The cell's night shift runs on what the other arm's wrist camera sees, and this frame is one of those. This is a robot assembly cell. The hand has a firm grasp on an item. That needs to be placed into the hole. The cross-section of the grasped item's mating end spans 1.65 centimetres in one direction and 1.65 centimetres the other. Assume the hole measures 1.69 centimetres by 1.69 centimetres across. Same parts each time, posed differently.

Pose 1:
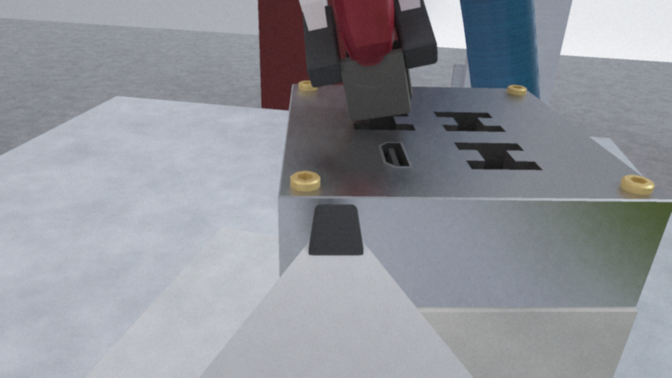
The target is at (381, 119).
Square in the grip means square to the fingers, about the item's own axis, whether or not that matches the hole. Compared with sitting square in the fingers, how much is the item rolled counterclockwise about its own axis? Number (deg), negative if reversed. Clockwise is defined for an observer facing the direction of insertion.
-9
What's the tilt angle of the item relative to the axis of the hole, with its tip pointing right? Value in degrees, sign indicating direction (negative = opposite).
14
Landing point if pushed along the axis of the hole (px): (382, 119)
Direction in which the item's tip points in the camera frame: [0.20, 0.88, 0.43]

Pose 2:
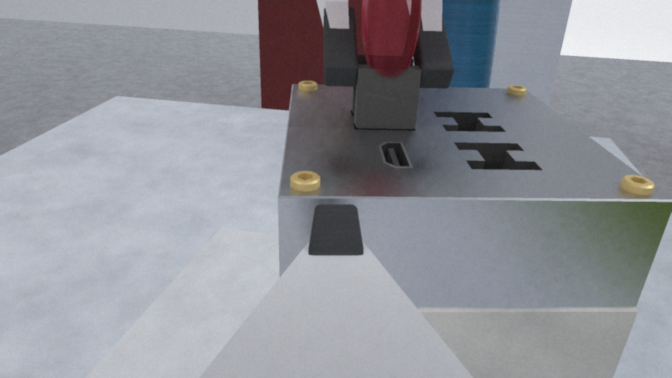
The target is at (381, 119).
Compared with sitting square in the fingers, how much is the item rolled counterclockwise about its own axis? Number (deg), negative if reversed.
0
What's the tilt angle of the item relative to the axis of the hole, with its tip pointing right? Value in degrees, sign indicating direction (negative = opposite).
0
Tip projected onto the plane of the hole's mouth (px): (381, 119)
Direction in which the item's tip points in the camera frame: [-0.03, 0.89, 0.45]

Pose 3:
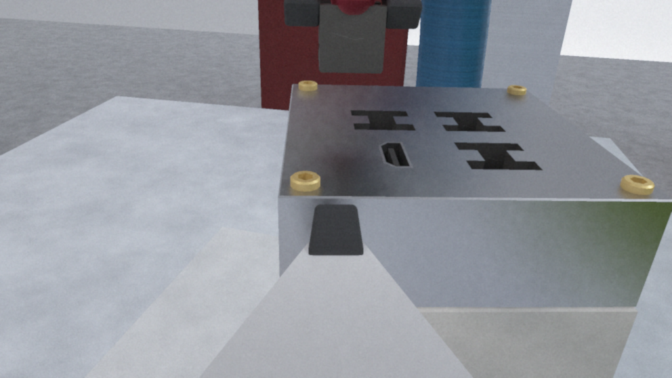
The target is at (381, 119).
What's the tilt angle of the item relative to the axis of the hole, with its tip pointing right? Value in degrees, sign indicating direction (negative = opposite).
0
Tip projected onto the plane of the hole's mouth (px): (346, 120)
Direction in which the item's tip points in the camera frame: [-0.03, 0.91, 0.41]

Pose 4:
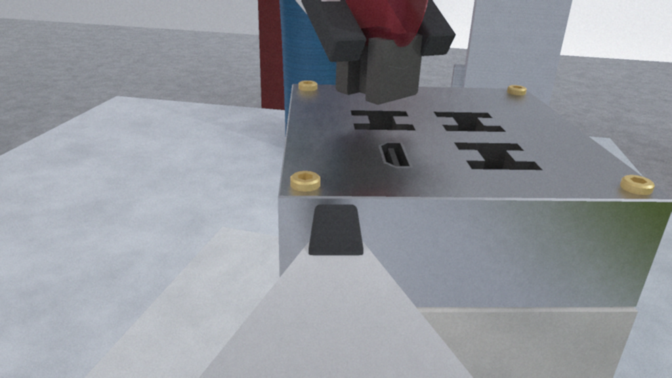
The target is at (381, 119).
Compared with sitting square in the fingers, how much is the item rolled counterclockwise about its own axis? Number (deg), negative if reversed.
20
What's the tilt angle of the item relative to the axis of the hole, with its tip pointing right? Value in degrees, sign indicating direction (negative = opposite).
0
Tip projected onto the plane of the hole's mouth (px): (374, 118)
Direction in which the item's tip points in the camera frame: [-0.03, 0.89, 0.45]

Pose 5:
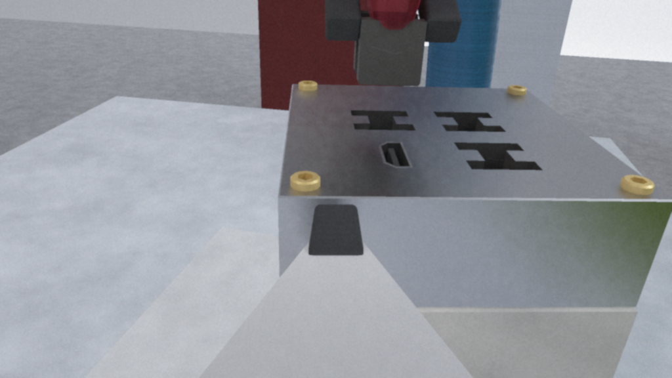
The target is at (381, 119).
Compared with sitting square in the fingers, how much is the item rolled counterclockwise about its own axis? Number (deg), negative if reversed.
0
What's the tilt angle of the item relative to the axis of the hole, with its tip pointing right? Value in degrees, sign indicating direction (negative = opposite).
0
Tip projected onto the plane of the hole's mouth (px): (381, 119)
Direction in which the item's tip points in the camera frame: [-0.04, 0.89, 0.45]

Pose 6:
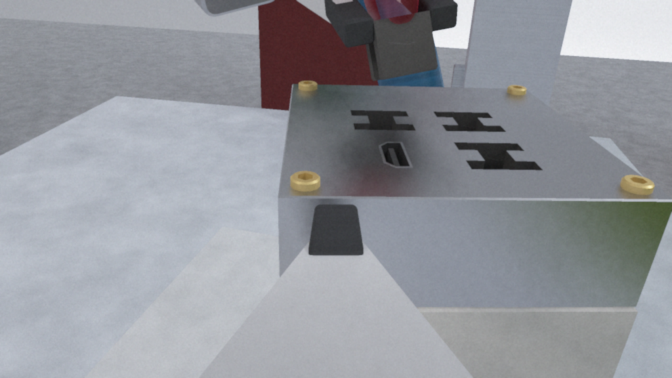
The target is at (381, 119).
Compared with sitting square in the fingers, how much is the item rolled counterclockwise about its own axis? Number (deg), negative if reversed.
-2
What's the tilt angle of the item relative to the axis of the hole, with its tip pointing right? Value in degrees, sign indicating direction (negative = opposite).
14
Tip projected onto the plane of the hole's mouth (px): (400, 106)
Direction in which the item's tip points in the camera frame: [0.19, 0.96, 0.20]

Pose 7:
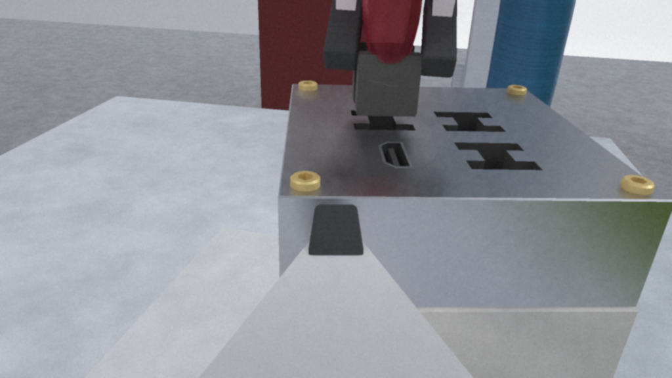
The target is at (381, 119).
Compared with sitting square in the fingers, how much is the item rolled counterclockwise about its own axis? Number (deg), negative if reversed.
9
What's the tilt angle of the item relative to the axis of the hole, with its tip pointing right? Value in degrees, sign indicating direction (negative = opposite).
0
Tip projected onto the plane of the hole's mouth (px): (381, 119)
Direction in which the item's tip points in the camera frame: [-0.03, 0.89, 0.45]

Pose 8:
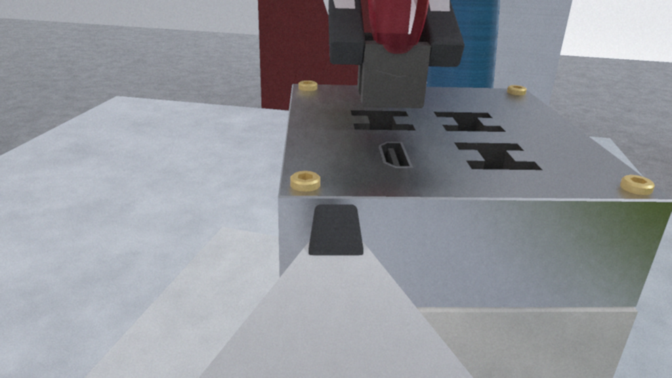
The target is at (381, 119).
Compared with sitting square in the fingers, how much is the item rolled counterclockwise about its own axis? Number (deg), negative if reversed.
0
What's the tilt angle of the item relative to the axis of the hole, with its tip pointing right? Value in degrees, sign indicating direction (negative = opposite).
0
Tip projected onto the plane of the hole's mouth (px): (386, 122)
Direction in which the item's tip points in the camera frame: [-0.03, 0.89, 0.45]
